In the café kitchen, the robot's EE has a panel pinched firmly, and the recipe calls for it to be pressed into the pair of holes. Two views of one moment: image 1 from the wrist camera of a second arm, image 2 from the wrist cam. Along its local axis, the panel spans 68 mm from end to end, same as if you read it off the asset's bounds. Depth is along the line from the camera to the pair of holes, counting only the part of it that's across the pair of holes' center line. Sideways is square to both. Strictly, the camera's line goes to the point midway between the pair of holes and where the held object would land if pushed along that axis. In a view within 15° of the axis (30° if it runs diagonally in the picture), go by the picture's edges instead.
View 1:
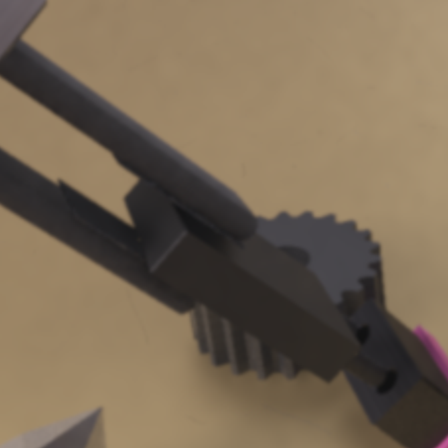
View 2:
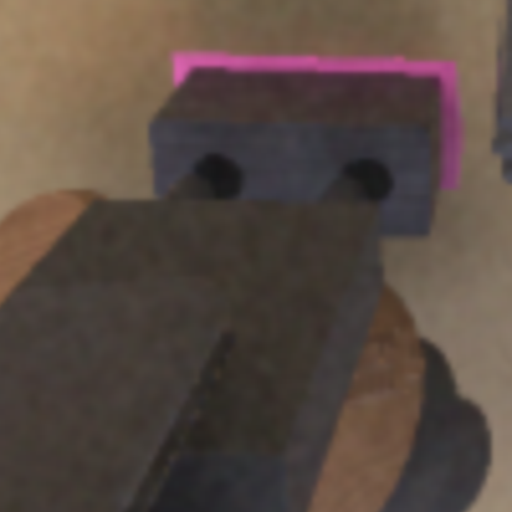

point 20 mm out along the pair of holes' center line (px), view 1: (319, 317)
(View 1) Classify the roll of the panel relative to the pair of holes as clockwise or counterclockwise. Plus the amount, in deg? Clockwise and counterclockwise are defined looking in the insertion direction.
counterclockwise, 1°
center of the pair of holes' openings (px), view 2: (292, 180)
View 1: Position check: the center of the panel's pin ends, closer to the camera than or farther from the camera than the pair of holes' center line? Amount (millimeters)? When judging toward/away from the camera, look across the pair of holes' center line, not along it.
closer, 2.0 mm
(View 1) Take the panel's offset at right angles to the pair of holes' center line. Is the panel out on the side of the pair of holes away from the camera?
No
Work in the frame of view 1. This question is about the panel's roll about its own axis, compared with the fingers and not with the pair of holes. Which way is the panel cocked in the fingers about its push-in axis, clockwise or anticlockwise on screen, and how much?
clockwise, 5°
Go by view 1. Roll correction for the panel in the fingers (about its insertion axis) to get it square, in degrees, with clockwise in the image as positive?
-5°
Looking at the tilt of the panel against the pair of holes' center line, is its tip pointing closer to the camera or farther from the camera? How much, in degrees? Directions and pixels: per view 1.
0°
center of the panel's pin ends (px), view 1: (364, 354)
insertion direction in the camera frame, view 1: [0.62, 0.56, 0.55]
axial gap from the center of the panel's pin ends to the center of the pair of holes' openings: 4.0 mm
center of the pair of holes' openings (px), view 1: (371, 357)
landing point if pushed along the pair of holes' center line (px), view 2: (276, 180)
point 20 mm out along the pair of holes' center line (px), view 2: (259, 252)
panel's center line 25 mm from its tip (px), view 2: (220, 278)
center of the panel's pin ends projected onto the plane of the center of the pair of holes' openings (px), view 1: (374, 362)
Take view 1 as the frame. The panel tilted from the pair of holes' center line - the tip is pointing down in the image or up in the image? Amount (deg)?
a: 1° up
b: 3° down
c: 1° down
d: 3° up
d
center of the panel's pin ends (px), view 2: (270, 193)
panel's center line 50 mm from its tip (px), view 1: (214, 255)
